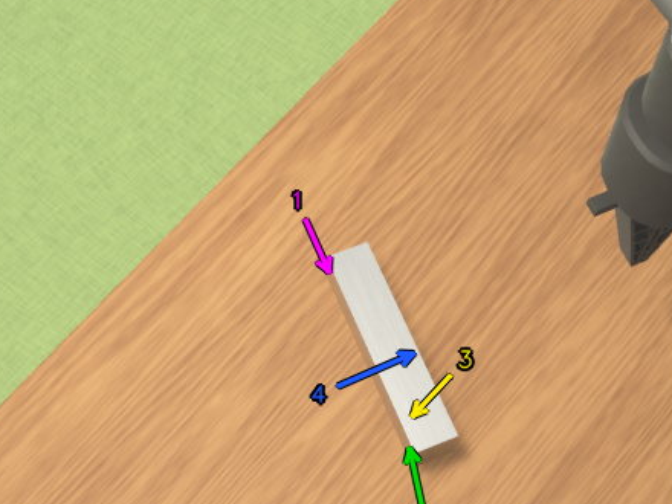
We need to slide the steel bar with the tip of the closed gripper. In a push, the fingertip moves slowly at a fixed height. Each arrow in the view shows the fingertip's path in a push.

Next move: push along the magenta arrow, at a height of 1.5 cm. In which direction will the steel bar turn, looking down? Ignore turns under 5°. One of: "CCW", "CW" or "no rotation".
no rotation
